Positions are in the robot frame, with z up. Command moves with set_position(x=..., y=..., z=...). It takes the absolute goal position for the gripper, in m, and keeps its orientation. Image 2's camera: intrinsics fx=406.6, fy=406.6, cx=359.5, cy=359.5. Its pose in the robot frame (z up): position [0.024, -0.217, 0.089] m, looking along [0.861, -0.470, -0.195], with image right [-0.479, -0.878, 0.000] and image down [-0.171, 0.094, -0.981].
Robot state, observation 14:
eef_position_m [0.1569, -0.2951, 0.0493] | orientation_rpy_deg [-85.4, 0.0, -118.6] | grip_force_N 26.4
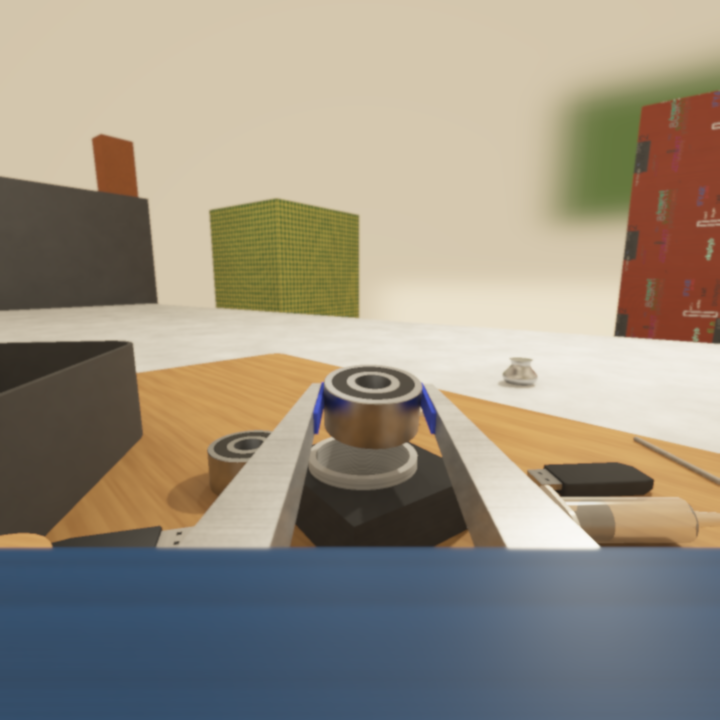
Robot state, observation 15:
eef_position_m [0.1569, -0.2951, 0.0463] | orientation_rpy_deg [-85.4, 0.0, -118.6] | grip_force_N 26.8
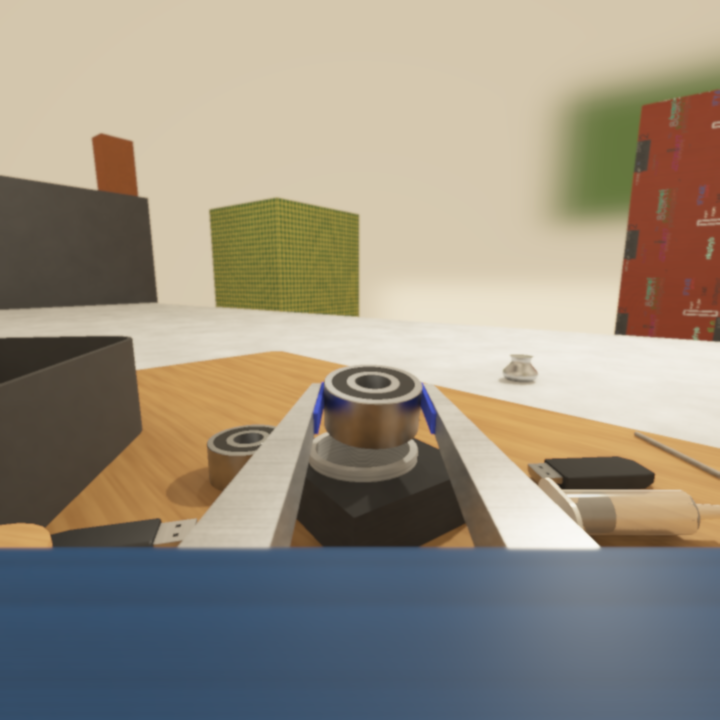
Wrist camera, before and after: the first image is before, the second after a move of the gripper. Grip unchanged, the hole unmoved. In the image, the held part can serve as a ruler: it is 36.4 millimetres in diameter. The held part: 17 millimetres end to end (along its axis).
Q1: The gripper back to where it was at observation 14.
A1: set_position(x=0.1569, y=-0.2951, z=0.0493)
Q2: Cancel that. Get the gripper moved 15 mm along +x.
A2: set_position(x=0.1719, y=-0.2951, z=0.0463)
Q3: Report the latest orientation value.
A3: [-85.4, 0.0, -118.6]
